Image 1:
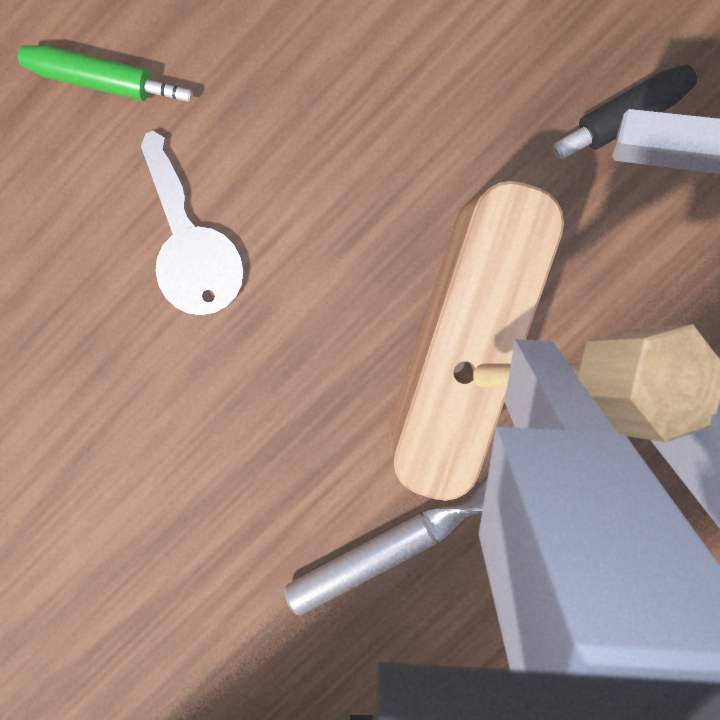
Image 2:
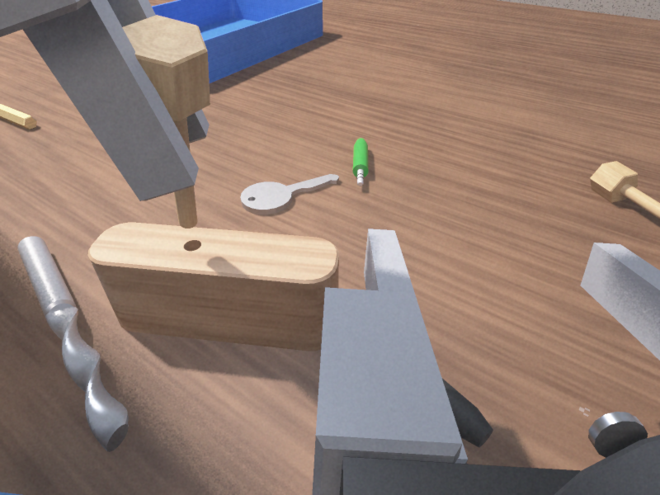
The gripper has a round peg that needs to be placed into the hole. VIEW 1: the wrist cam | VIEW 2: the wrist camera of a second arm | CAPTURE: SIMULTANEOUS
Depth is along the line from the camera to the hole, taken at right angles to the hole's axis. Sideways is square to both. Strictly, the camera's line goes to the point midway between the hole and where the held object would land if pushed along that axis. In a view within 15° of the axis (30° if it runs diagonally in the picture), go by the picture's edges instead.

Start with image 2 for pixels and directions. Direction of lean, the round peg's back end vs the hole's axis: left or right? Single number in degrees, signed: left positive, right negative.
-4
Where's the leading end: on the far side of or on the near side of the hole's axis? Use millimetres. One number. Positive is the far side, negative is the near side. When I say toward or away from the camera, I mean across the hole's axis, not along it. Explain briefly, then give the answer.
Image 2: leading end at (188, 222), hole at (192, 245)
Image 1: leading end at (483, 375), hole at (464, 372)
Let g be the gap along the axis, d the offset away from image 2's camera, and s the offset to the right in image 2
s ≈ 0.5 mm
In image 2 it looks 7.7 mm out along the axis: 0.8 g + 0.61 d = 7.7
In image 1 it looks -2.6 mm across the axis (down is positive): 0.83 d - 0.56 s = -2.6
Solving: g = 11.8 mm, d = -2.8 mm
Final answer: -2.8
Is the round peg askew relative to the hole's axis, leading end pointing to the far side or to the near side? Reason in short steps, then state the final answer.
If it were straight, the round peg would be seen about 56° from end-on
It's seen about 37° from end-on
Its back end leans 56 - 37 = 19° to the near side, so its leading end points to the far side
Final answer: far side
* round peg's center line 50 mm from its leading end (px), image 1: (620, 380)
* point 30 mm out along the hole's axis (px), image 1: (486, 393)
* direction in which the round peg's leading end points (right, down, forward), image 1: [-0.29, 0.01, 0.96]
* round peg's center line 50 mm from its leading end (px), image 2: (171, 93)
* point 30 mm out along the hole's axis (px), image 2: (172, 169)
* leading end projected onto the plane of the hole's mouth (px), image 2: (195, 249)
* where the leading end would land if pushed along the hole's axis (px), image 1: (474, 368)
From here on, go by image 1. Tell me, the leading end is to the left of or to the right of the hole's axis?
right
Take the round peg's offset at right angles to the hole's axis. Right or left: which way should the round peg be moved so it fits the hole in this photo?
left
